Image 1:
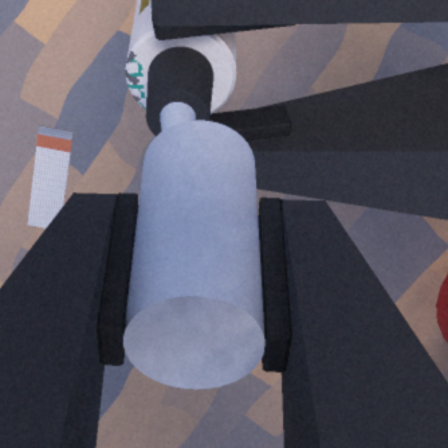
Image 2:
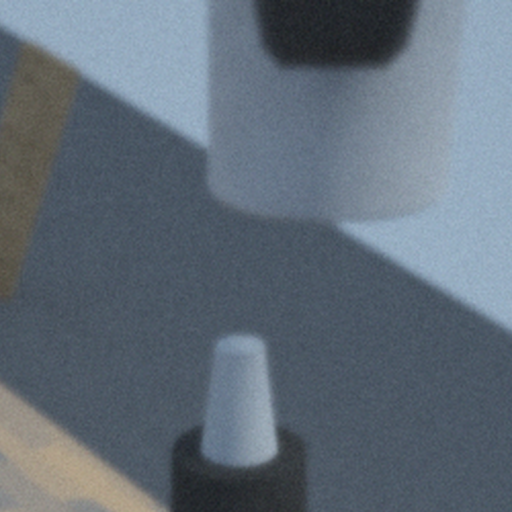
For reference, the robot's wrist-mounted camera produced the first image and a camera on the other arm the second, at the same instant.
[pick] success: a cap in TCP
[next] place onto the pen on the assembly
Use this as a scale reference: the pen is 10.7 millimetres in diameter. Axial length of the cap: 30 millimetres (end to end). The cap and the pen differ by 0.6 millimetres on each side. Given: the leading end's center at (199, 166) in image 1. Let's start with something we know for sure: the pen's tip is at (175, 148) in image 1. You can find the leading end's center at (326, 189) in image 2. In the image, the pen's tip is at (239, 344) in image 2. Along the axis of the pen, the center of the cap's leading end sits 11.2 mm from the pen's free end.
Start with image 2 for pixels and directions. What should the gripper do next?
Move the cap 5.2 mm left and 3.6 mm away from the camera. Then push it straight on.
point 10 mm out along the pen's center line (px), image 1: (172, 192)
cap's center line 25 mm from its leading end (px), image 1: (194, 310)
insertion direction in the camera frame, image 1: [0.05, -0.68, 0.73]
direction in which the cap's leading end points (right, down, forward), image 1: [0.05, -0.68, 0.73]
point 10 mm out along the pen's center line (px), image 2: (240, 193)
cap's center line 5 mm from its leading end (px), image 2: (330, 100)
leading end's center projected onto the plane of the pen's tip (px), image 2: (318, 365)
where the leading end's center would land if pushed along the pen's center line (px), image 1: (200, 117)
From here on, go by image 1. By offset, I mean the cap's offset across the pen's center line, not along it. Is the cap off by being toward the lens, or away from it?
Toward the lens, 5.4 mm.
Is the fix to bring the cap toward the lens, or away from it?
Away from the lens, 5.4 mm.
